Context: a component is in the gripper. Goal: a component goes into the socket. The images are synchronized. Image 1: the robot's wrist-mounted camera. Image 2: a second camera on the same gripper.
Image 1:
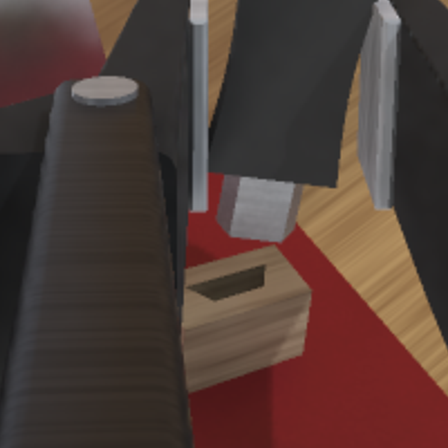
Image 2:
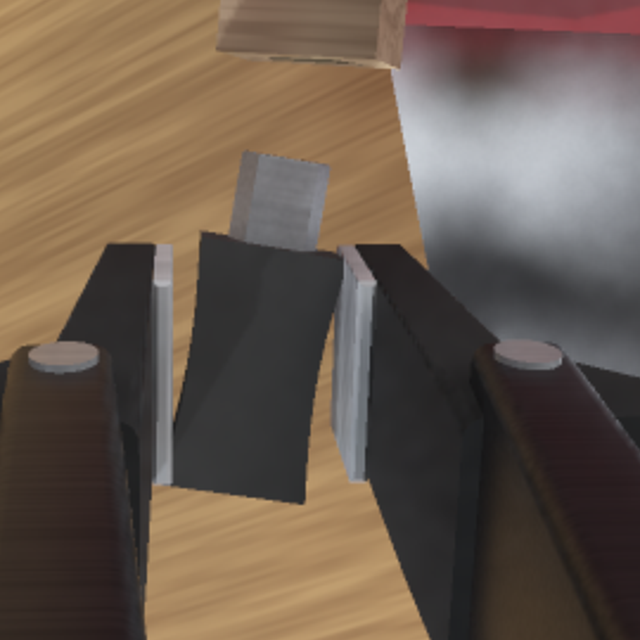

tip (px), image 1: [255, 233]
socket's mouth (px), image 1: [232, 284]
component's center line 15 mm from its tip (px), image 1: [278, 121]
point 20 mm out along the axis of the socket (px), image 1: [248, 146]
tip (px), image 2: [288, 158]
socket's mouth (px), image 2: [309, 60]
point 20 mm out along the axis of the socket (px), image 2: [291, 247]
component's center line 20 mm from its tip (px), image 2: [255, 346]
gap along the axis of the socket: 10.5 mm
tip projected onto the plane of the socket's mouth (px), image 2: [297, 55]
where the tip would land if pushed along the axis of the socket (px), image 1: [246, 304]
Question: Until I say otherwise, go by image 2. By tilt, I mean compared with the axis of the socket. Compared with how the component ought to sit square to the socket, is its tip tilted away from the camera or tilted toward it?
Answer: Toward it
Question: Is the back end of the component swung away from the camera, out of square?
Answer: Yes
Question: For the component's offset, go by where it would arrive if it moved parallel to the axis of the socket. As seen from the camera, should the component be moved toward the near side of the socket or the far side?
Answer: far
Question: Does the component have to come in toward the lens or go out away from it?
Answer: out
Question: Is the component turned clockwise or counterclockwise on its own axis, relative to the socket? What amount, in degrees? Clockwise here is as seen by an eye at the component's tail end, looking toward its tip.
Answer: clockwise, 26.8°
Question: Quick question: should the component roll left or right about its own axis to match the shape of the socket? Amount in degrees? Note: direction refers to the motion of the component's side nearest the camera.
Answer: left, 26.8°
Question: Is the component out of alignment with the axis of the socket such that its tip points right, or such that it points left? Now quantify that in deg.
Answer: right, 4.6°
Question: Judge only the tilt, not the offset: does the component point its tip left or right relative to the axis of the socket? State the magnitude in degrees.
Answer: right, 4.6°
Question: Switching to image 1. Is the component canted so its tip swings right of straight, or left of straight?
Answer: Left
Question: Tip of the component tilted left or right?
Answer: Left
